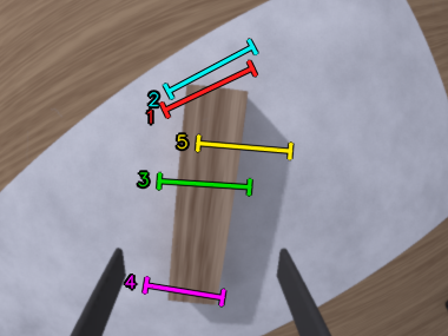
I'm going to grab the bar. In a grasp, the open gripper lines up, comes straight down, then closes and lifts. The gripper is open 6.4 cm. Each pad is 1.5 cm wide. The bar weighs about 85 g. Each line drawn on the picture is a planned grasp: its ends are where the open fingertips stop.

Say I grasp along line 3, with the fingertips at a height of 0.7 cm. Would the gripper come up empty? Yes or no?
No
